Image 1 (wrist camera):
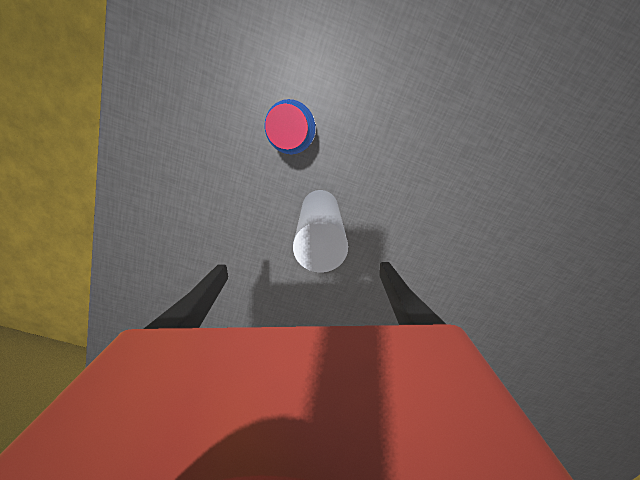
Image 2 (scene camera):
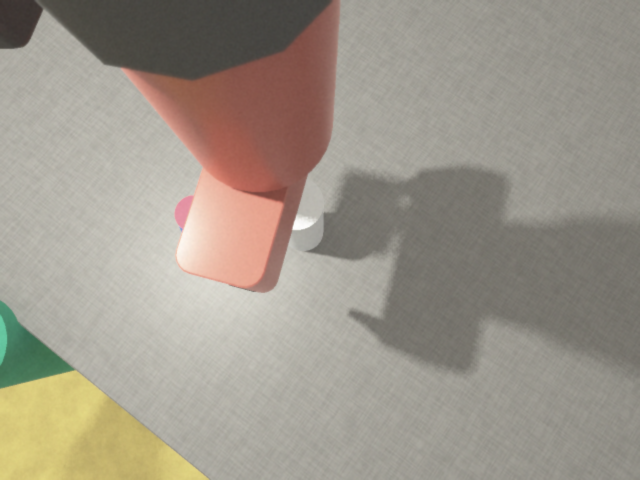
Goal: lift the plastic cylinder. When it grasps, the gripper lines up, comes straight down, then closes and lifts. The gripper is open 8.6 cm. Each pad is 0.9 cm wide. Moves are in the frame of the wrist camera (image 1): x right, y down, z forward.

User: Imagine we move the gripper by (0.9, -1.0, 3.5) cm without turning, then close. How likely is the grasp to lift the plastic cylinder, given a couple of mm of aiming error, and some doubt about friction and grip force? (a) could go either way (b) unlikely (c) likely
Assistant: a

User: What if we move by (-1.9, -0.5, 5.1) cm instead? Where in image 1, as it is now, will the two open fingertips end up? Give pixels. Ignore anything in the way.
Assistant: (226, 256) and (339, 254)

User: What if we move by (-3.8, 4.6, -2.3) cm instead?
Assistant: (130, 373) and (310, 371)

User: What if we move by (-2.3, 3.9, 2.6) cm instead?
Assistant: (206, 325) and (335, 323)

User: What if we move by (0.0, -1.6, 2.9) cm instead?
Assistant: (242, 243) and (370, 241)

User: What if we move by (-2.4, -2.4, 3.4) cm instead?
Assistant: (209, 231) and (333, 229)

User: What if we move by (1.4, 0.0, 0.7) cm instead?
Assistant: (255, 270) and (401, 267)

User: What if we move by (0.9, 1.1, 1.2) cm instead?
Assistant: (248, 287) and (389, 285)

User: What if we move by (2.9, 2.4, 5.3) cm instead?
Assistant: (289, 295) and (402, 293)
